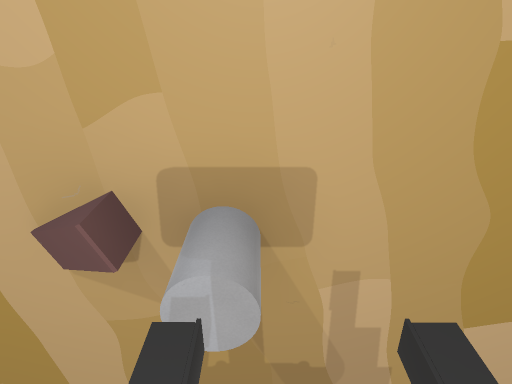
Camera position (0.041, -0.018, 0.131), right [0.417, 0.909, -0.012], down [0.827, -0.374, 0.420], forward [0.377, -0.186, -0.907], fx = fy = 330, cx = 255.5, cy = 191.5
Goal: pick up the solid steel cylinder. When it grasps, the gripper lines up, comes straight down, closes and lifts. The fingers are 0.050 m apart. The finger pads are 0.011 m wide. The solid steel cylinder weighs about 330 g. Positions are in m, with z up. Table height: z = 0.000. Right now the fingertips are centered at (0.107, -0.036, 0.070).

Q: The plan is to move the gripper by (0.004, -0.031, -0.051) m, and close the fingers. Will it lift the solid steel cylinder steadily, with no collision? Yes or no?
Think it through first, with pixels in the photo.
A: Open fingertips: (162, 263) and (282, 263)
Their height above the table: 0.019 m
Way in: clear.
The fingers overlap it by 0.029 m from their tips.
Width at the pads: 0.033 m
Once gripped, the pads press on it head-on.
Weight: about 330 g
Center of mass: (218, 270), 0.000 m horizontally from the middle of where it's gripped
The pads can hold that.
Answer: Yes
